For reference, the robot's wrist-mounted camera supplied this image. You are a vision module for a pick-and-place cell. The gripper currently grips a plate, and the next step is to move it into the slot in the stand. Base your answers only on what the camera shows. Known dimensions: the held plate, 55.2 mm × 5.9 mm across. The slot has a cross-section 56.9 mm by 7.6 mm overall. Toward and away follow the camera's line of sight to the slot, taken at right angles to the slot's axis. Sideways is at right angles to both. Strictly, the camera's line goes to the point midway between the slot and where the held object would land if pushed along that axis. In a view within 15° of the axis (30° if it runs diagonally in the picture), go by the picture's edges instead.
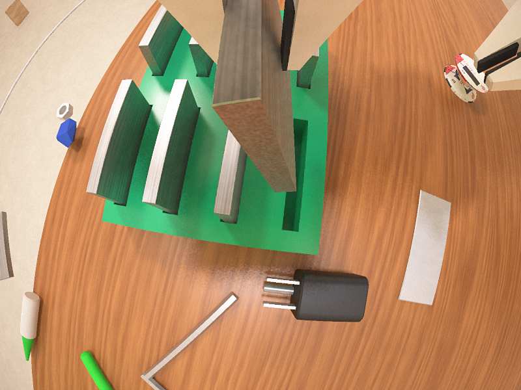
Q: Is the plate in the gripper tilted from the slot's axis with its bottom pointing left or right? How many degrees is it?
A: right, 14°

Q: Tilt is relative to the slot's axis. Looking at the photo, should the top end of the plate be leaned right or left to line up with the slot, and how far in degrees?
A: Right, 14°

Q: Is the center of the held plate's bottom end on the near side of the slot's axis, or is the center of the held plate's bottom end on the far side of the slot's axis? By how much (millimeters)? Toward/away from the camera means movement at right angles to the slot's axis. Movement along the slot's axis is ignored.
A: far side, 2.7 mm

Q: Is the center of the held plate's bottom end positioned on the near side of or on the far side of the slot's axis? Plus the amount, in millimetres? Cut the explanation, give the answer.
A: far side, 2.7 mm

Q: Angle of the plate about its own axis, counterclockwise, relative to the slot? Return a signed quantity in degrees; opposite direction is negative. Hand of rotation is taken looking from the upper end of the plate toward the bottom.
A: +7

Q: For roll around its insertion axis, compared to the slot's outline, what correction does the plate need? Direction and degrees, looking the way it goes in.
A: Clockwise 7°

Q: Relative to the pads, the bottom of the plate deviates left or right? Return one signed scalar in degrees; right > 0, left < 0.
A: +13
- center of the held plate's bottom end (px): (282, 106)
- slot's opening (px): (296, 171)
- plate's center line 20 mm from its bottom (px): (270, 63)
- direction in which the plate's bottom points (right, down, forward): [0.22, 0.22, 0.95]
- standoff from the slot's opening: 46.1 mm
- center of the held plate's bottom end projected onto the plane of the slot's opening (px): (272, 156)
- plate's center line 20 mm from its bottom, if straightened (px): (291, 64)
